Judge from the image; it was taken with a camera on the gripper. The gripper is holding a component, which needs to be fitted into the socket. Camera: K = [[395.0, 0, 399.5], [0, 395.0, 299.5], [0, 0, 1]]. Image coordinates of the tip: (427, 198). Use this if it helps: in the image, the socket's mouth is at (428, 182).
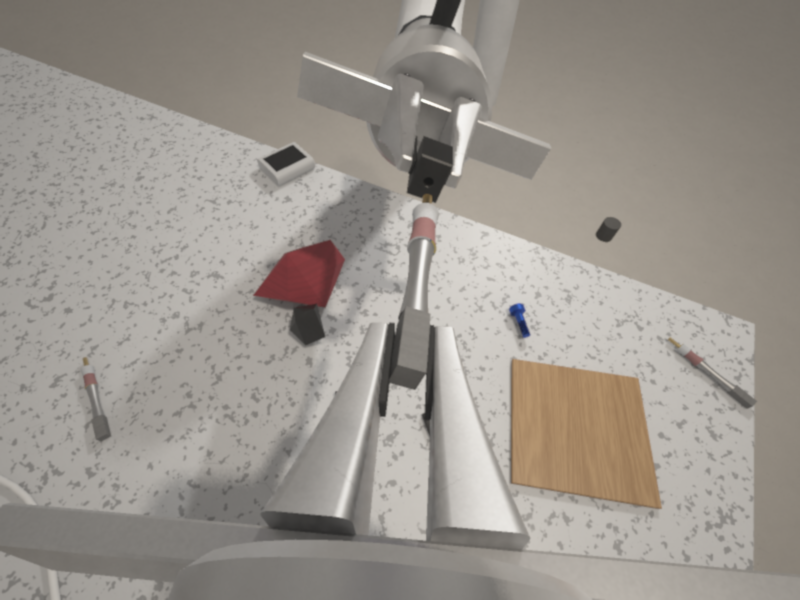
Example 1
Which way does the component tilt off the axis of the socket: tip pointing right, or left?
right

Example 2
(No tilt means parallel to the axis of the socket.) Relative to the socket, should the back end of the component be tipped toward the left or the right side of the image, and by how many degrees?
Toward the right side, 2 degrees

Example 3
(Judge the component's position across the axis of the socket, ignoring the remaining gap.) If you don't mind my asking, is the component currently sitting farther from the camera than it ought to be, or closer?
farther

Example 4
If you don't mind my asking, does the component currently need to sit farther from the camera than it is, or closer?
closer

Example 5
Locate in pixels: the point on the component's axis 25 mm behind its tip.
(423, 236)

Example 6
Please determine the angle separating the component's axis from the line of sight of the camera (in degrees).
30

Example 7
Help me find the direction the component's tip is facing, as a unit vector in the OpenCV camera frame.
[0.11, -0.70, 0.71]

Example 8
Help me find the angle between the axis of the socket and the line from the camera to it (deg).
28

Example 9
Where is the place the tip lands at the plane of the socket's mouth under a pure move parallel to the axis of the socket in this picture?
(428, 185)

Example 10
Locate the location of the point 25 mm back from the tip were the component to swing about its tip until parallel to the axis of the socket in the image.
(425, 236)
